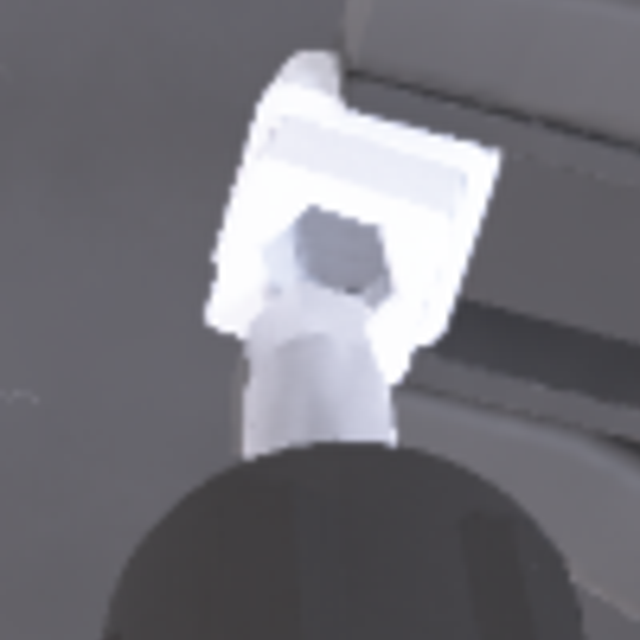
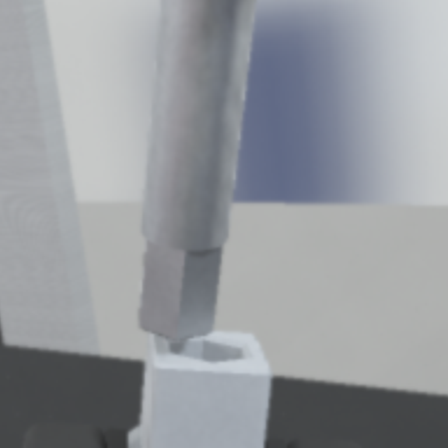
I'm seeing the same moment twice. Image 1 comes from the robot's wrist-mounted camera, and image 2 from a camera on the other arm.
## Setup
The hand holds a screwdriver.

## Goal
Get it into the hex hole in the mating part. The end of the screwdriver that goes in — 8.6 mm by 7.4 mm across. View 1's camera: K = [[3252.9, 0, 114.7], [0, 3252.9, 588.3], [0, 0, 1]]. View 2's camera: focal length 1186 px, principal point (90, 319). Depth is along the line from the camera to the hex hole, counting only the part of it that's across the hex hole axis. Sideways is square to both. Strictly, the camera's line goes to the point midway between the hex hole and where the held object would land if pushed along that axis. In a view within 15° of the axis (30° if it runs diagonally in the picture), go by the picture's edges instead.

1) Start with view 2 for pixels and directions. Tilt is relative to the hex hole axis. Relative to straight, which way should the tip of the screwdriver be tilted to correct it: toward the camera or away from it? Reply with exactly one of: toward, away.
toward
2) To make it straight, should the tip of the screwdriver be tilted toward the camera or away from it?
The tip should be tilted 10° toward the camera.
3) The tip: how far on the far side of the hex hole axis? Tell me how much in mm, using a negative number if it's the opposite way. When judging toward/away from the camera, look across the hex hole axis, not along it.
-0.8
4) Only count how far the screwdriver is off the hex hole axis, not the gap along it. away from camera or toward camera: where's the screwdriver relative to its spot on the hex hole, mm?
toward camera, 0.8 mm
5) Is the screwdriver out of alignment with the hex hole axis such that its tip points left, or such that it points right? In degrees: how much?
left, 1 degree
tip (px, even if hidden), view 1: (312, 339)
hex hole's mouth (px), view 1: (326, 273)
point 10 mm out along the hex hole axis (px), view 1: (303, 322)
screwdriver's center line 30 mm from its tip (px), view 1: (331, 543)
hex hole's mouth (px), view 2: (207, 347)
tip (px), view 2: (175, 324)
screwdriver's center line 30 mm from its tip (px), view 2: (205, 27)
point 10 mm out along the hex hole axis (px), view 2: (216, 252)
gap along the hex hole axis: 2.4 mm
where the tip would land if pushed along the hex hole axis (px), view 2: (173, 346)
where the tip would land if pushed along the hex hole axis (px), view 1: (317, 327)
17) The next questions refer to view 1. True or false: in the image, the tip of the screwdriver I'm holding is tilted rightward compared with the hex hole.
False
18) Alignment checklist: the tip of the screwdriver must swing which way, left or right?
right
